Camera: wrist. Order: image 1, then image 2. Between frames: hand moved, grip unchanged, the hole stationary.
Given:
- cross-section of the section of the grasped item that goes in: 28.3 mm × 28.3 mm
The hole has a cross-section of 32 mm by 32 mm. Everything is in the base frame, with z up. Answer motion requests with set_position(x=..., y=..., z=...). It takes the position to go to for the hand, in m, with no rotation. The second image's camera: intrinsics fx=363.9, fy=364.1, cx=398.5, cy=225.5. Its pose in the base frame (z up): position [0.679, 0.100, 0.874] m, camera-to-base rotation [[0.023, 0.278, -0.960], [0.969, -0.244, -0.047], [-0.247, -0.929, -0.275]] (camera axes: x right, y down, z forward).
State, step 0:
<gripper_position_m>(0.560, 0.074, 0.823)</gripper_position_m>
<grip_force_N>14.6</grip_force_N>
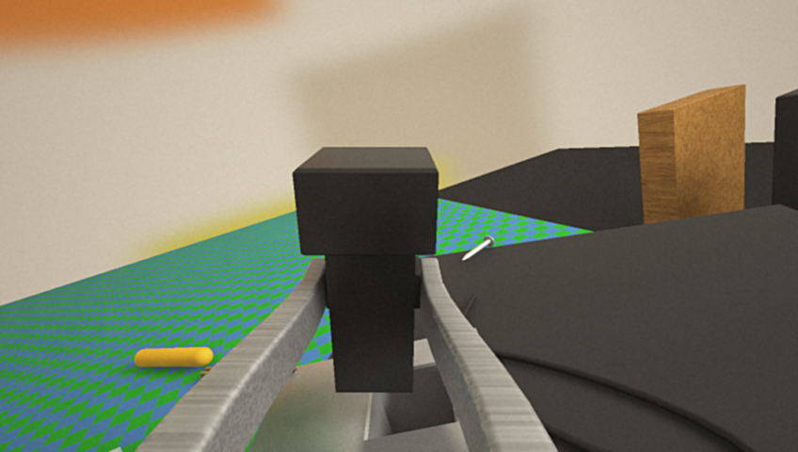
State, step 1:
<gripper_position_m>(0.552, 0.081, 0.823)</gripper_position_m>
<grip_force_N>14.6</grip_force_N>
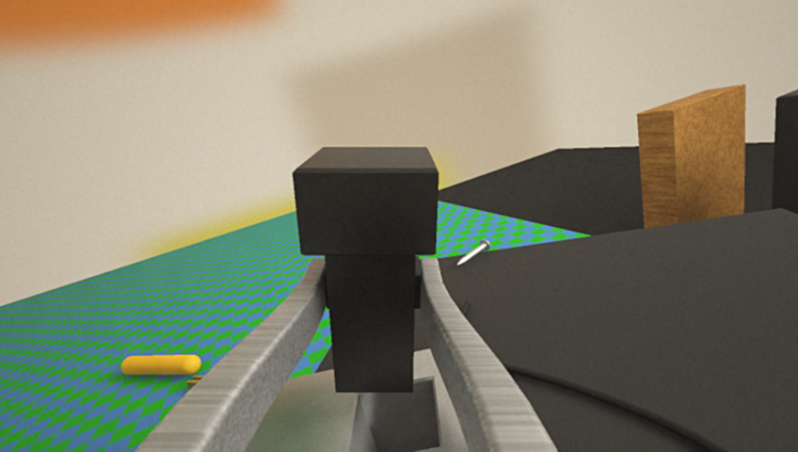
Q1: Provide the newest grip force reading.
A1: 14.6 N

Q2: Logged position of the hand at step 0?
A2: (0.560, 0.074, 0.823)

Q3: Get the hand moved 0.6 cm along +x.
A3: set_position(x=0.558, y=0.081, z=0.823)
